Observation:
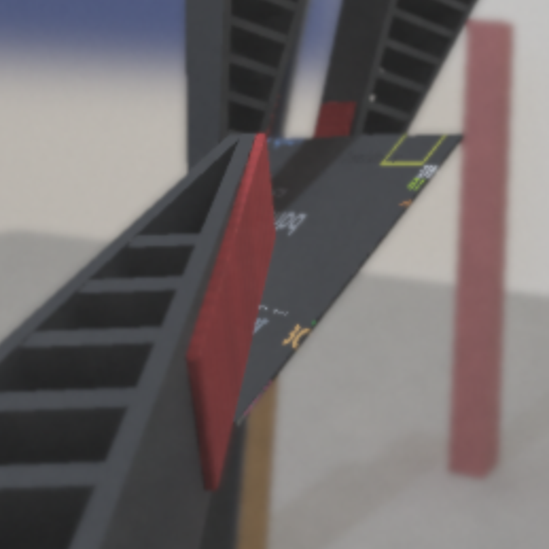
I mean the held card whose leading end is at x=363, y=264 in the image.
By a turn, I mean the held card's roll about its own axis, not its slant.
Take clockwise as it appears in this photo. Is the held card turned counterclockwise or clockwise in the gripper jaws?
clockwise

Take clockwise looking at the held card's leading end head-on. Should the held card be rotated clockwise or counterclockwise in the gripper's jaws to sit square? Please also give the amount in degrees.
counterclockwise, 31°

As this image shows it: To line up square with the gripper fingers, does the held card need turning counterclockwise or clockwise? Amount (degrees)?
counterclockwise, 31°

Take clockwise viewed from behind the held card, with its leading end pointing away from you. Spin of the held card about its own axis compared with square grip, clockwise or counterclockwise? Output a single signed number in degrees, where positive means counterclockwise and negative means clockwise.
+31

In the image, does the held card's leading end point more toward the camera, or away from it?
toward
